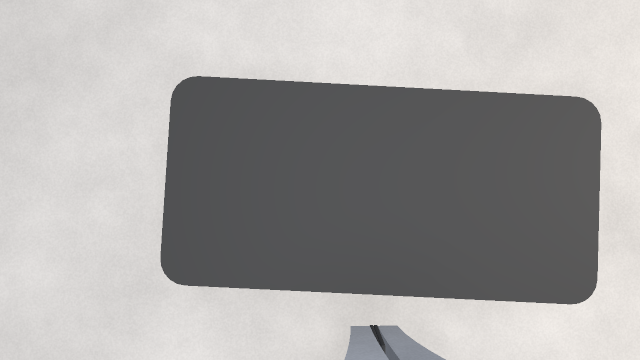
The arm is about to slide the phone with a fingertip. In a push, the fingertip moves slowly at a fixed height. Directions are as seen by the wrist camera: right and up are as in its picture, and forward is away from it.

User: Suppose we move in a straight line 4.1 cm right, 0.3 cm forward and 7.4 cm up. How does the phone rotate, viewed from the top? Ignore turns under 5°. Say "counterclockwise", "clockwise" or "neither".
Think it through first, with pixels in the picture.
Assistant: The push goes from (373, 349) to (483, 144).
In the picture, it goes mostly up.
The center of mass is at (381, 189).
The push's line passes right of the center of mass.
Pushing up, right of the center of mass, turns it counterclockwise.
Answer: counterclockwise

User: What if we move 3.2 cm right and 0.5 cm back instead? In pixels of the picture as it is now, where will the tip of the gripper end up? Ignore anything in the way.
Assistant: (468, 355)
